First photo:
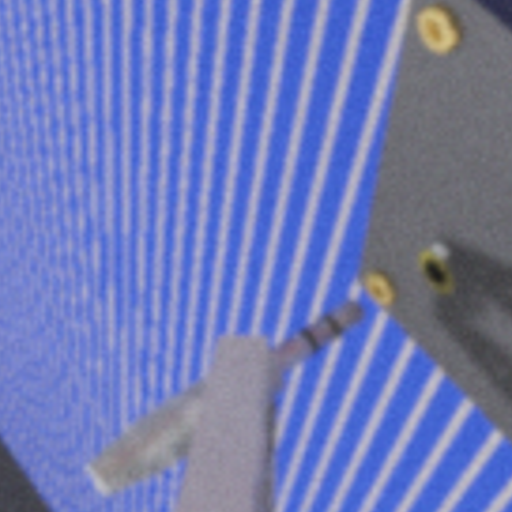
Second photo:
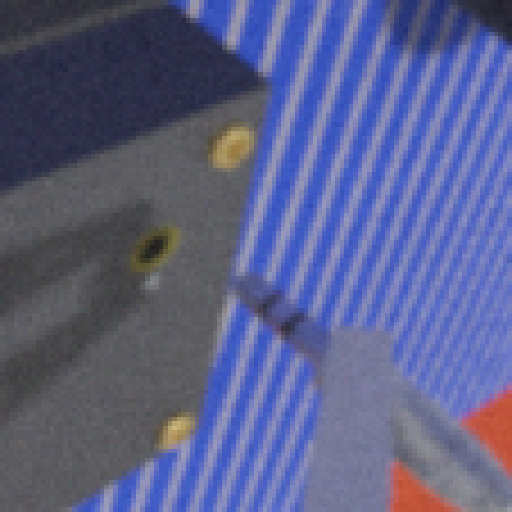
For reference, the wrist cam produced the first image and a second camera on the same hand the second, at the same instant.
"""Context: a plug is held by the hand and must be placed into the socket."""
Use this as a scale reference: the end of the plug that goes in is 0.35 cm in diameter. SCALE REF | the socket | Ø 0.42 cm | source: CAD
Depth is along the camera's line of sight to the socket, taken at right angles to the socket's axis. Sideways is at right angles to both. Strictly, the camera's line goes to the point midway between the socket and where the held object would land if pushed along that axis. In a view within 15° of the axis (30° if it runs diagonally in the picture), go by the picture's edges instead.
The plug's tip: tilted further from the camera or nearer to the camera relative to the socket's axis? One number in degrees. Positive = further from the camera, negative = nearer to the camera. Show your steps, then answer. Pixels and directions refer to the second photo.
If it were straight, the plug would be seen about 63° from end-on
It's seen about 62° from end-on
Its back end leans 63 - 62 = 1° nearer to the camera, so its tip points further from the camera
So: 1
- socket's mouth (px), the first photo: (435, 272)
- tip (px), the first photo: (358, 307)
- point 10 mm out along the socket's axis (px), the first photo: (375, 311)
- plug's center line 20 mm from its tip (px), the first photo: (227, 394)
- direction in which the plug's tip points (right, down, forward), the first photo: [0.76, -0.48, 0.45]
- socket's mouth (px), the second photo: (154, 248)
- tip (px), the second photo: (241, 281)
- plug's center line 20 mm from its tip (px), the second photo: (380, 400)
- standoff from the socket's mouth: 10.1 mm
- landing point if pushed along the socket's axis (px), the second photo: (177, 222)
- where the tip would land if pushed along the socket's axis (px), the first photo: (418, 269)
